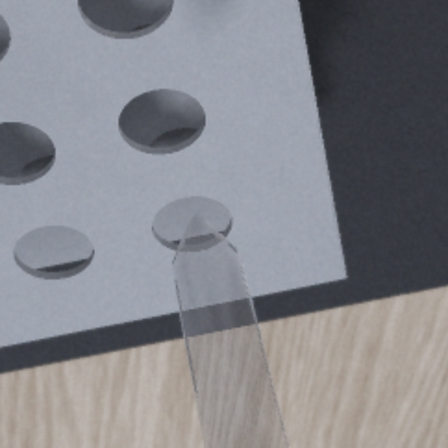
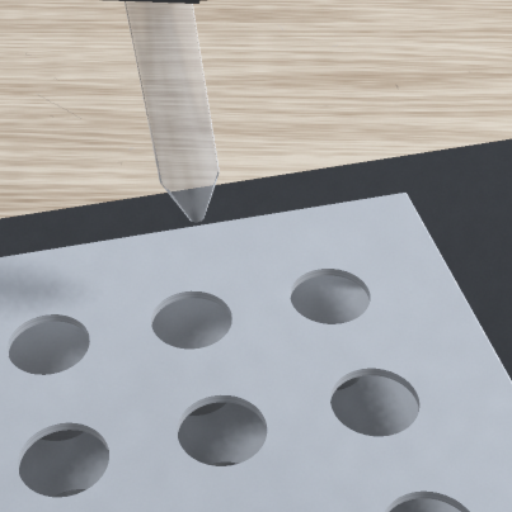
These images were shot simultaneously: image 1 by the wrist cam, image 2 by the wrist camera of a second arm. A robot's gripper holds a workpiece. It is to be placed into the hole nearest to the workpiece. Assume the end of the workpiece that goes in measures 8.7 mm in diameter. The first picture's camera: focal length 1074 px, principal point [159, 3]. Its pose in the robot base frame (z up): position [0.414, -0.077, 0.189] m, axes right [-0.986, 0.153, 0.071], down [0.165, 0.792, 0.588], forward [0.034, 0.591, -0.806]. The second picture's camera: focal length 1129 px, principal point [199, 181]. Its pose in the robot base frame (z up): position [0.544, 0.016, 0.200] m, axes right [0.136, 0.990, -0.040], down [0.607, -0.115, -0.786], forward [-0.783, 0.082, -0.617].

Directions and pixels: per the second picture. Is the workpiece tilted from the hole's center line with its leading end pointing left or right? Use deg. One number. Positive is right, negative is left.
5.6
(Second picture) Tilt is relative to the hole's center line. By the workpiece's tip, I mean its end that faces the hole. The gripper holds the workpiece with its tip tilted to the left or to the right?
The tip is tilted to the right.
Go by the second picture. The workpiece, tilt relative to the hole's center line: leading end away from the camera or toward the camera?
Toward
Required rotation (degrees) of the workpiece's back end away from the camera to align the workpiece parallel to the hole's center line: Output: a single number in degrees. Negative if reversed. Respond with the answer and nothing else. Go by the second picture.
-3.2
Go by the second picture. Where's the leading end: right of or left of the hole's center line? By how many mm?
2 mm right
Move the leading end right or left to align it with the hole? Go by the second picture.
Left
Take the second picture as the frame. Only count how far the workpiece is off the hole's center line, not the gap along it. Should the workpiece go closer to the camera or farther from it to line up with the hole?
Closer
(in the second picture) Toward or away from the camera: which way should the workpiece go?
Toward the camera
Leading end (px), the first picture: [196, 222]
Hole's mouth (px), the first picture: [161, 122]
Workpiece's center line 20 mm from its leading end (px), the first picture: [223, 341]
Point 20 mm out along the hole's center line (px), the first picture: [173, 229]
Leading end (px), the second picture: [196, 217]
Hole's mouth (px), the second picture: [191, 319]
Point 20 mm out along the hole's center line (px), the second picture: [185, 219]
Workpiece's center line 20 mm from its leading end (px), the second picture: [176, 101]
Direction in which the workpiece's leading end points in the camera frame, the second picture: [0.14, 0.81, 0.57]
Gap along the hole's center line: 18 mm
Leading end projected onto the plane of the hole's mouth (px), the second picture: [201, 304]
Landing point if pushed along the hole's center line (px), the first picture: [184, 129]
